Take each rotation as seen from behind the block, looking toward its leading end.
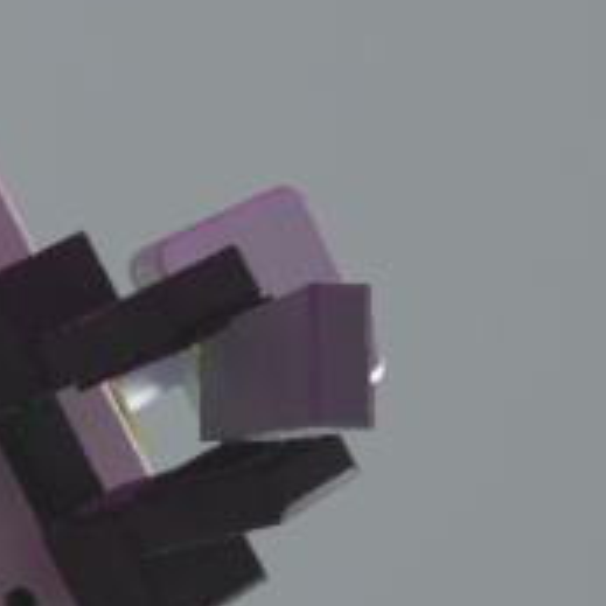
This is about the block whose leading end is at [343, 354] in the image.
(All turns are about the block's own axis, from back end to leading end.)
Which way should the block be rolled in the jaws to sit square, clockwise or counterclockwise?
clockwise
